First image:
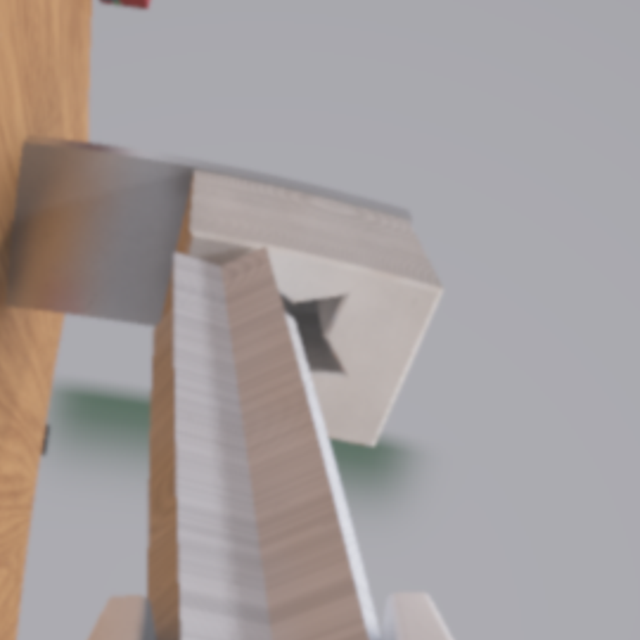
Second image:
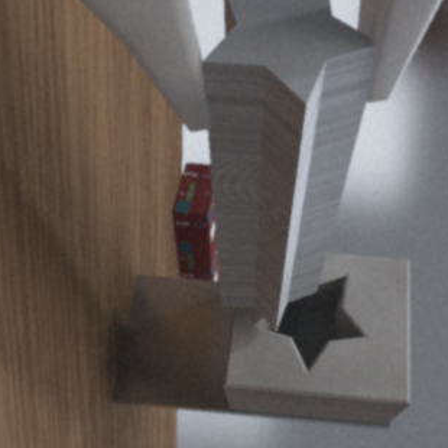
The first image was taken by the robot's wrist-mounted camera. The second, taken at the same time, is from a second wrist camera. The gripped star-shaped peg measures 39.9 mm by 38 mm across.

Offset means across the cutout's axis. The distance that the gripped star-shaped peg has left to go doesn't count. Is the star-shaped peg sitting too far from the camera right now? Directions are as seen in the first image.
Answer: No
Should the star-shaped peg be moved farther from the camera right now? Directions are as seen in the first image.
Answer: Yes
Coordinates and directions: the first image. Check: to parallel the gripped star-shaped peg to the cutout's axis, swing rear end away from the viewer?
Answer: yes
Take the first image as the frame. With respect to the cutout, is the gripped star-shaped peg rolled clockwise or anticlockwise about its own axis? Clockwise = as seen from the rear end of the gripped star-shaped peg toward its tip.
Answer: anticlockwise
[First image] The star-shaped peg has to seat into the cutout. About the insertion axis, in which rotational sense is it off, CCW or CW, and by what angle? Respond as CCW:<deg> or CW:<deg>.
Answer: CCW:15.3
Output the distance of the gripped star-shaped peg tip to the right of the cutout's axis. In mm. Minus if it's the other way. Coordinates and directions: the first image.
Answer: -15.7
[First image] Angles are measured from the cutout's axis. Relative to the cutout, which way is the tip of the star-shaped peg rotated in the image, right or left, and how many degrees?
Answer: Left, 2.9 degrees
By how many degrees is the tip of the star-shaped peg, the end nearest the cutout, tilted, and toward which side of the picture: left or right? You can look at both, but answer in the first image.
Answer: 2.9° to the left
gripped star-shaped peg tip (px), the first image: (222, 303)
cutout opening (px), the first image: (280, 340)
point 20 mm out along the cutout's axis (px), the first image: (285, 376)
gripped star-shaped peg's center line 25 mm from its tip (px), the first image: (227, 343)
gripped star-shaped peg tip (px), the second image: (267, 284)
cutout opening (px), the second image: (311, 314)
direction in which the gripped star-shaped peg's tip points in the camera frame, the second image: [-0.05, 0.50, 0.86]
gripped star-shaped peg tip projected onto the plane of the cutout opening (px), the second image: (267, 287)
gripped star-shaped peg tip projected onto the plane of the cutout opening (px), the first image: (222, 298)
